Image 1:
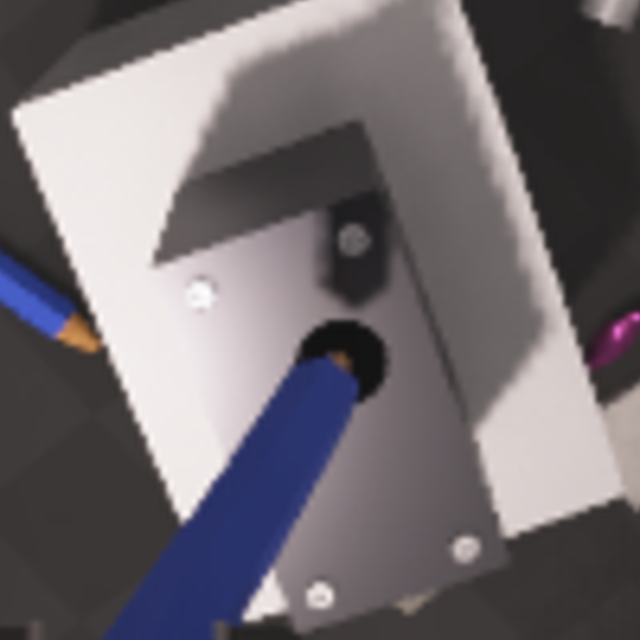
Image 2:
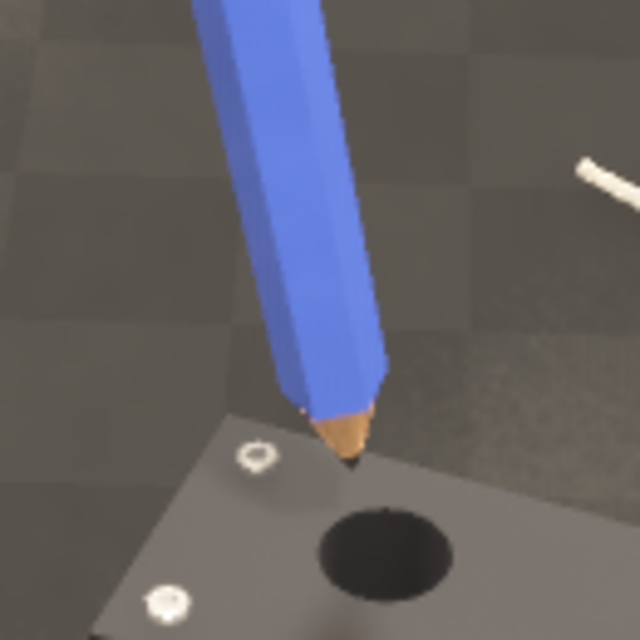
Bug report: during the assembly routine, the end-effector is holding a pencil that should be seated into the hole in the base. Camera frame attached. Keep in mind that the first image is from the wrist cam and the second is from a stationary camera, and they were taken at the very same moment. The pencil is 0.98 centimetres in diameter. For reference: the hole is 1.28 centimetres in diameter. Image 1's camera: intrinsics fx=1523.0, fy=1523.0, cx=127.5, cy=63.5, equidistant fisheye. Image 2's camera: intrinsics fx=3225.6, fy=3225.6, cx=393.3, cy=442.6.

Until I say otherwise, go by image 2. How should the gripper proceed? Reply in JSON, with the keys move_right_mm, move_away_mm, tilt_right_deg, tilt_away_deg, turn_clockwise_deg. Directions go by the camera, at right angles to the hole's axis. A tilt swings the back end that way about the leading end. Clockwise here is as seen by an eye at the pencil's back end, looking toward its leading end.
{"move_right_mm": 3.3, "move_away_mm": -2.6, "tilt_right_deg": 8, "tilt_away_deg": 10, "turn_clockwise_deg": 0}
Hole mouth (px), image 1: [341, 363]
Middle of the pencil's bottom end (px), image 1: [342, 356]
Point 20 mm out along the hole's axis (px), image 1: [345, 418]
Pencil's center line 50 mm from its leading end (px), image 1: [241, 525]
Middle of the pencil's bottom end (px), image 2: [352, 465]
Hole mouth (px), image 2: [385, 554]
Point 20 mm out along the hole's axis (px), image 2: [390, 396]
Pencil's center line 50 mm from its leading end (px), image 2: [275, 97]
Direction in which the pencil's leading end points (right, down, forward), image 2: [0.11, 0.60, 0.79]
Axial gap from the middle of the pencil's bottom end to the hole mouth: 9 mm
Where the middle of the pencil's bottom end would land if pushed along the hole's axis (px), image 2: [350, 534]
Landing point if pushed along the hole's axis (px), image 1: [341, 334]
